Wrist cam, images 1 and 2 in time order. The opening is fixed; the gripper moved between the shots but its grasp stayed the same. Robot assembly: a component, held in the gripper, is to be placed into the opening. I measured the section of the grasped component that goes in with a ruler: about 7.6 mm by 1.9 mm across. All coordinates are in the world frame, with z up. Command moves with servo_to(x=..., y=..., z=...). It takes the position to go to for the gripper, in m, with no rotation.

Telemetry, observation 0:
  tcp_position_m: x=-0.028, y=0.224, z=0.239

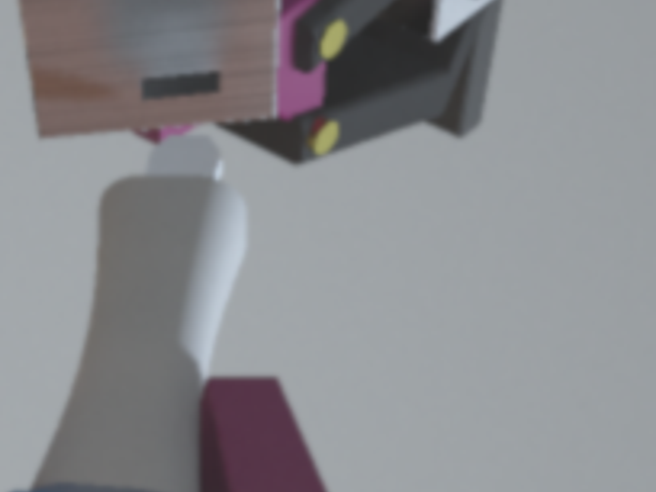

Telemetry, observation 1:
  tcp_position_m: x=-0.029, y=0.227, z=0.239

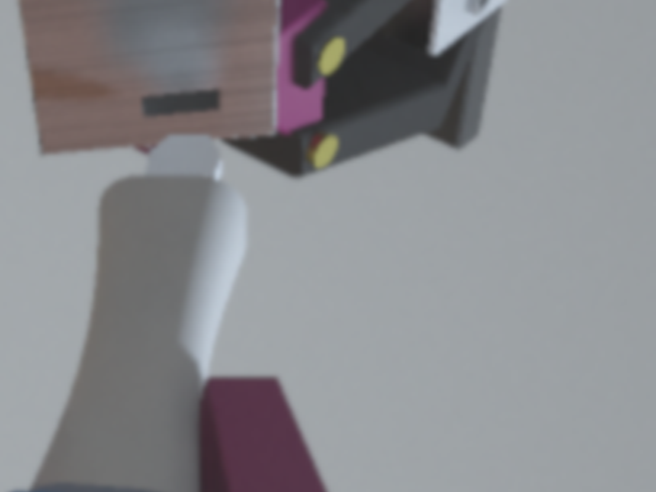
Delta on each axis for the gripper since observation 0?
x=-0.001, y=0.003, z=0.000
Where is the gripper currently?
x=-0.029, y=0.227, z=0.239
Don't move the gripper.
servo_to(x=-0.029, y=0.227, z=0.239)
